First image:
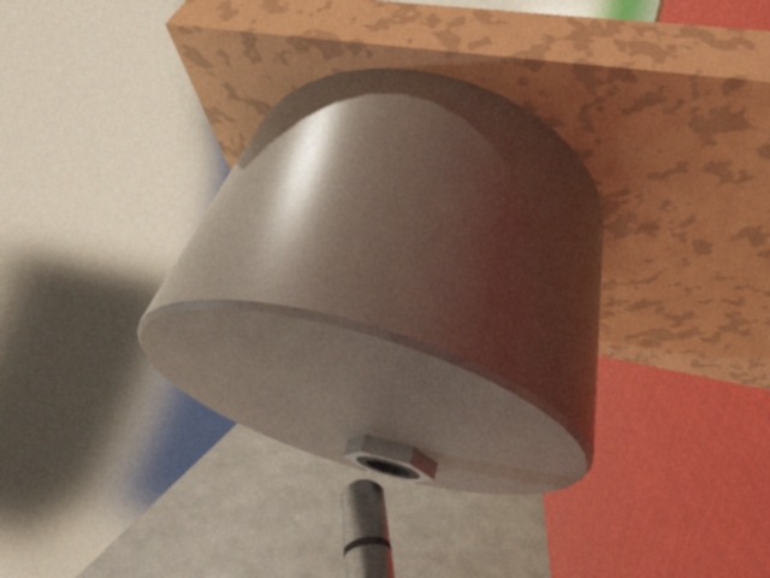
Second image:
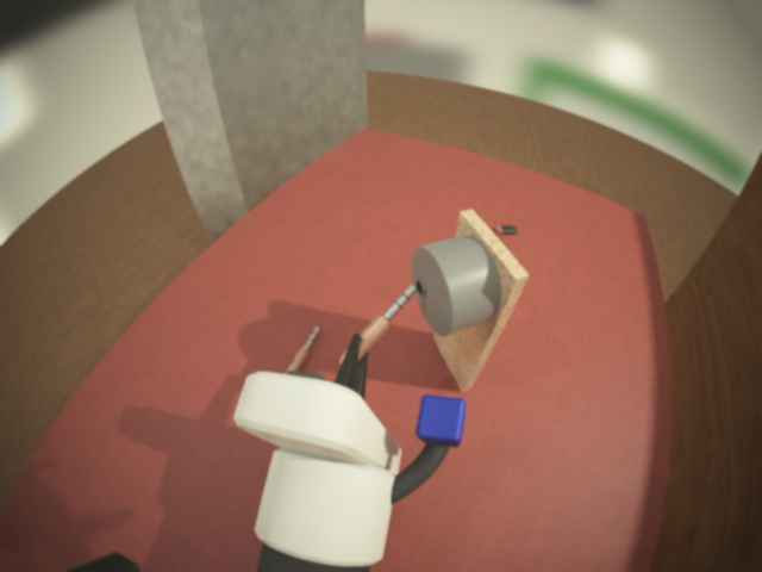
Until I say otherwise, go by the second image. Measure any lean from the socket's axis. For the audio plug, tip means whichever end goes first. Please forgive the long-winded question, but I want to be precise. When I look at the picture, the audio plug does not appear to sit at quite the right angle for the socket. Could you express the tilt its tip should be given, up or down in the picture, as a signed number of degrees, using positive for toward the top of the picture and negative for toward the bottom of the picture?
-31°
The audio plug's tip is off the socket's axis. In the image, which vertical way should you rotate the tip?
Down
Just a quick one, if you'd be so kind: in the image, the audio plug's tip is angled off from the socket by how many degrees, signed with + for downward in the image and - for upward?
-31°
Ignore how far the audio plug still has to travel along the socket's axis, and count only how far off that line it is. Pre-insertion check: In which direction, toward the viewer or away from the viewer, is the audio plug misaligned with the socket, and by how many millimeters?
Toward the viewer, 2.7 mm
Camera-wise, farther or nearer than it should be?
Nearer
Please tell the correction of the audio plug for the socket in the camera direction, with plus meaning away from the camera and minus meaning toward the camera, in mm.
+2.7 mm
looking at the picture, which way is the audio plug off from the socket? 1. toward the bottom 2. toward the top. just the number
2
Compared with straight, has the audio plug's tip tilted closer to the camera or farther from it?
Closer to the camera.
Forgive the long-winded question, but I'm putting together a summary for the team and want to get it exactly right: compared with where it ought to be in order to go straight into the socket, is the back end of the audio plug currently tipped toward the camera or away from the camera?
Away
